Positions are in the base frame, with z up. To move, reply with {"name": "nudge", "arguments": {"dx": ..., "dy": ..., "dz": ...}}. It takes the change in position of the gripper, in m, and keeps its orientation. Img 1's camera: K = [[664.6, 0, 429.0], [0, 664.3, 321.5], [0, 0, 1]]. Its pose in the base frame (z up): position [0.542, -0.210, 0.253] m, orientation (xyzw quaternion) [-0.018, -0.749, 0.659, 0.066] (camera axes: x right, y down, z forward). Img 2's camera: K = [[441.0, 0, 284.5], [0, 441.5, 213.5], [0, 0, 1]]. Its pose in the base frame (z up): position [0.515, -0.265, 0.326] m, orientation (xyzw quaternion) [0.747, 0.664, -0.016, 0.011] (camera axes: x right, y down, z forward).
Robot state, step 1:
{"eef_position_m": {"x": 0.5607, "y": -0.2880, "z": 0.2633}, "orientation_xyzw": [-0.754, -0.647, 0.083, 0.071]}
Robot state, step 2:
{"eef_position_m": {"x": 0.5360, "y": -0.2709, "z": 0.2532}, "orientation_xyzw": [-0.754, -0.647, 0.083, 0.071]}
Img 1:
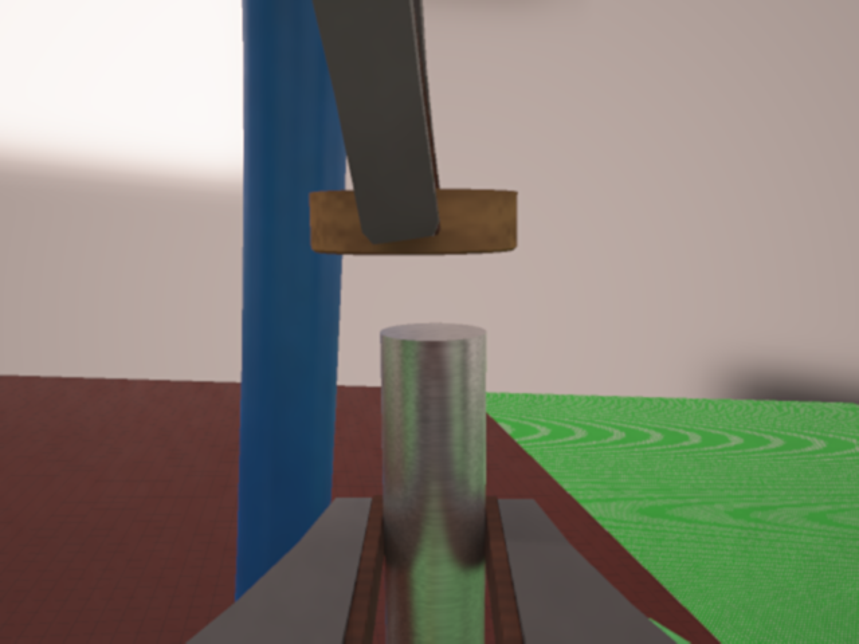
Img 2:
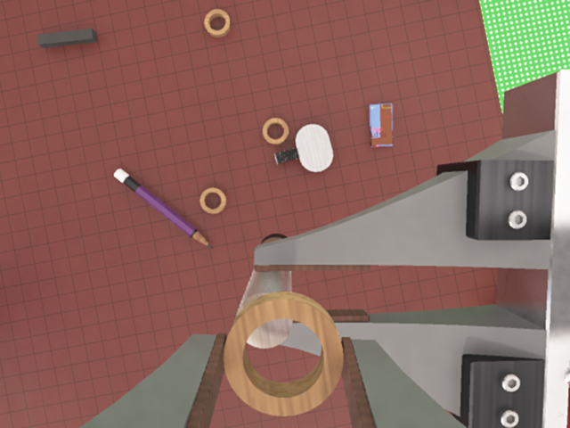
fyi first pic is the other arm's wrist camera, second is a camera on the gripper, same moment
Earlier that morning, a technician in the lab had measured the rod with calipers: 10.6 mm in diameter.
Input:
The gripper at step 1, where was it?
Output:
{"x": 0.5607, "y": -0.2880, "z": 0.2633}

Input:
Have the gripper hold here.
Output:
{"name": "nudge", "arguments": {"dx": 0.0000, "dy": 0.0000, "dz": 0.0000}}

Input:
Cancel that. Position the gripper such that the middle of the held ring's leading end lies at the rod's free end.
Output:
{"name": "nudge", "arguments": {"dx": -0.0028, "dy": -0.0037, "dz": -0.0079}}
